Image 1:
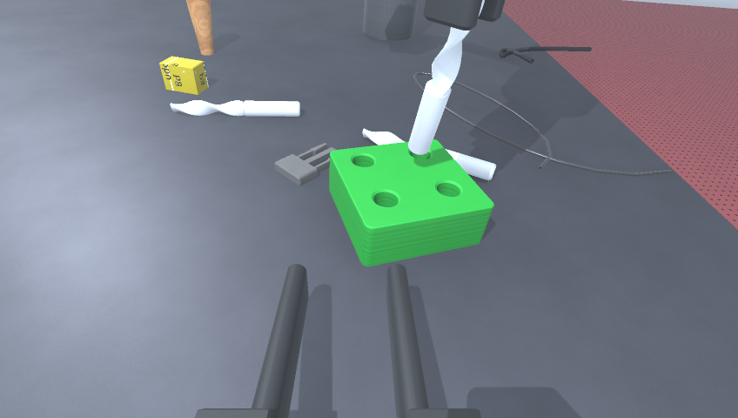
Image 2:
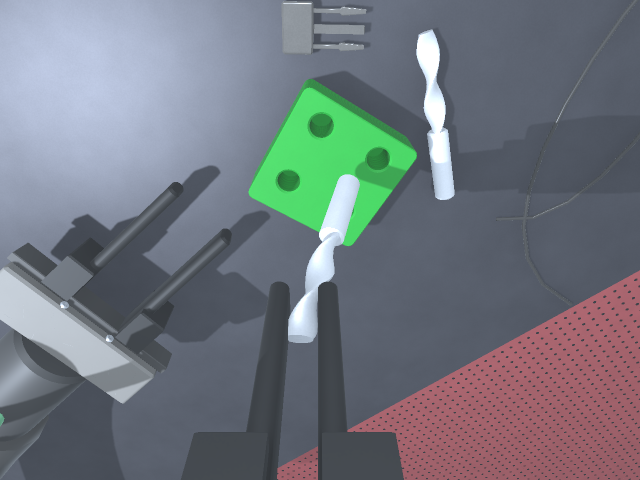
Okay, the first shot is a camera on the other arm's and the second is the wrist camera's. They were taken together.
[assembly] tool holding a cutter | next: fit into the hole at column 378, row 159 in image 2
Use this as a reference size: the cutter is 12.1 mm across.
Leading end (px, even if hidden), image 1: (418, 147)
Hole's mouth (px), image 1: (420, 152)
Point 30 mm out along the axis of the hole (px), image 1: (429, 107)
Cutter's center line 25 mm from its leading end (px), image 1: (428, 116)
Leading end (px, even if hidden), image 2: (349, 182)
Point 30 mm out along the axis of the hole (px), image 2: (386, 180)
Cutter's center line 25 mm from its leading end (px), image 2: (339, 211)
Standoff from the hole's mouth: 14 mm
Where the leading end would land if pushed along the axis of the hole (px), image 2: (347, 172)
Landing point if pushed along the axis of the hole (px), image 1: (414, 168)
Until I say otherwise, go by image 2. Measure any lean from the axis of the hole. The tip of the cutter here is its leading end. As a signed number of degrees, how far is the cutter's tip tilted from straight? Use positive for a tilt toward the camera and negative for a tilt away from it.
+10°
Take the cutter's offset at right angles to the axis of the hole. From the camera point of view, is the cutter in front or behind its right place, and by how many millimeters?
Behind, 2 mm
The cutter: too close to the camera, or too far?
Too far
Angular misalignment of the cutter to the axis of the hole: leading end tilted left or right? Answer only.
Right
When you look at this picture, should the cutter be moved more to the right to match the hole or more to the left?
right
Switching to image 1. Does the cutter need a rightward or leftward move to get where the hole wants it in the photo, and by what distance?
Rightward, 2 mm
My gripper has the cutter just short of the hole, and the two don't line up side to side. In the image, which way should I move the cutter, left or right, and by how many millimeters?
Right, 2 mm
